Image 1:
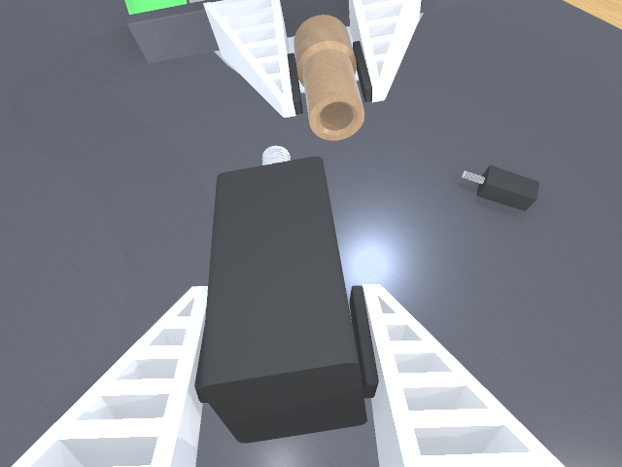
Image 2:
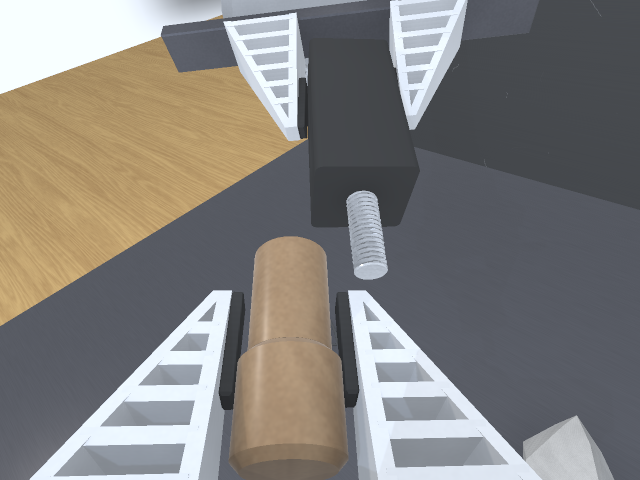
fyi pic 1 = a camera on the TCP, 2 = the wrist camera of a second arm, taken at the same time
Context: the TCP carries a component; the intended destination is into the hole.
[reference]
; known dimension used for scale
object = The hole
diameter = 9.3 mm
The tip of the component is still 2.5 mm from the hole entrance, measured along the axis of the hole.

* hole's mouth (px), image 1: (337, 118)
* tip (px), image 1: (276, 157)
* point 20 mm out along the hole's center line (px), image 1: (347, 172)
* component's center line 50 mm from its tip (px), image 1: (285, 302)
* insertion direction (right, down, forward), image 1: [-0.09, -0.80, 0.60]
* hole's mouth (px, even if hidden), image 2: (290, 259)
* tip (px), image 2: (371, 272)
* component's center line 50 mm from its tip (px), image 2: (351, 119)
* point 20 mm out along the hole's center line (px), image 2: (291, 193)
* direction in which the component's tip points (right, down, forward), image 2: [0.05, 0.84, -0.53]
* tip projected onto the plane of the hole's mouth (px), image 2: (372, 281)
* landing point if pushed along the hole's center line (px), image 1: (275, 151)
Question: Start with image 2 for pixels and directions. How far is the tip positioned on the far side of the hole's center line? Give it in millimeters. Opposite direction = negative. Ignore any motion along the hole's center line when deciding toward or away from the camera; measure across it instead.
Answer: 10
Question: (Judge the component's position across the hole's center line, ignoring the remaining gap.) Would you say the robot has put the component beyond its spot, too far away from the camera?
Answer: Yes
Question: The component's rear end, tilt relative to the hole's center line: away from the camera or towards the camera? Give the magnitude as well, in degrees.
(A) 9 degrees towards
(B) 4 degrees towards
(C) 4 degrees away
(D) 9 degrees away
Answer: A
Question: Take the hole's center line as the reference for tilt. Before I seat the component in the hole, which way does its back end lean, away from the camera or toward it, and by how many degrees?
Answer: Toward the camera, by 9 degrees.
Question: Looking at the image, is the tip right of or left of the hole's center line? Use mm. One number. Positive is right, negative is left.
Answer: 17
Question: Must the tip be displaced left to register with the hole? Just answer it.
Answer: yes
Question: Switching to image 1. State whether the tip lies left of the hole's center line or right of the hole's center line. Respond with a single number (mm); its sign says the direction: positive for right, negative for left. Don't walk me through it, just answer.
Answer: -18
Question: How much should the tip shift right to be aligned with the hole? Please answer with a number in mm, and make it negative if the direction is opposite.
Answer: 18
